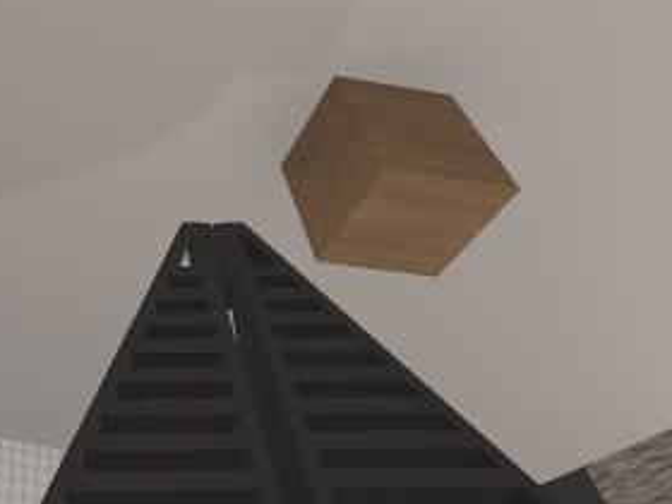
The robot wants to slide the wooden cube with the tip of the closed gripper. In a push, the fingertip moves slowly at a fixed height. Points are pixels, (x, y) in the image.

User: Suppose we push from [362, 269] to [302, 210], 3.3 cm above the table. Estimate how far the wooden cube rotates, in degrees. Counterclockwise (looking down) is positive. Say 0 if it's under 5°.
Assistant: -24
